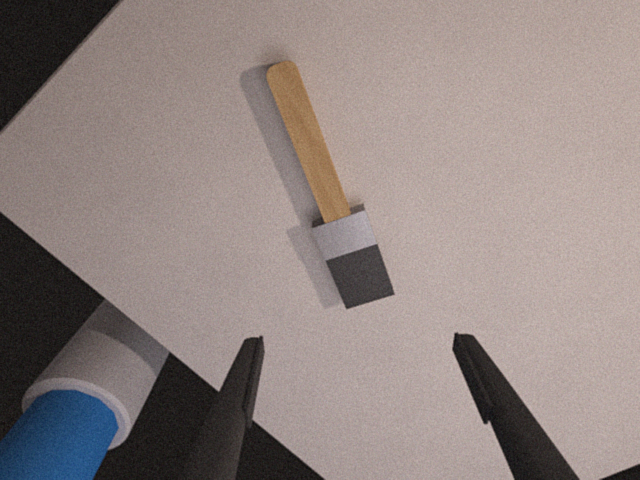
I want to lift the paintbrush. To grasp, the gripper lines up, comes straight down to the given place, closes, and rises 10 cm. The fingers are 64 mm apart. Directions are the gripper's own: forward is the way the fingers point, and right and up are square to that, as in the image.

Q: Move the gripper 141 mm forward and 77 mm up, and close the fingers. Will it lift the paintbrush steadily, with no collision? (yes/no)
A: no

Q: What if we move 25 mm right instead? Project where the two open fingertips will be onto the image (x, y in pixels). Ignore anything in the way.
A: [338, 342] and [528, 339]

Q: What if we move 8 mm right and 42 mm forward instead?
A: [295, 278] and [442, 275]

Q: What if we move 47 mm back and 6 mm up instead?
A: [234, 459] and [516, 455]

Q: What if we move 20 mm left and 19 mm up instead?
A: [197, 297] and [397, 293]

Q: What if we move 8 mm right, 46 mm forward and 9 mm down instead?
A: [297, 291] and [439, 288]

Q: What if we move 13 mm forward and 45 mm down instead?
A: [277, 406] and [430, 404]

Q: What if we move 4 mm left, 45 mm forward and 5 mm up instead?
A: [268, 265] and [415, 262]

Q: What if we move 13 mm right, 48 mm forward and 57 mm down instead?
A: [310, 367] and [436, 365]
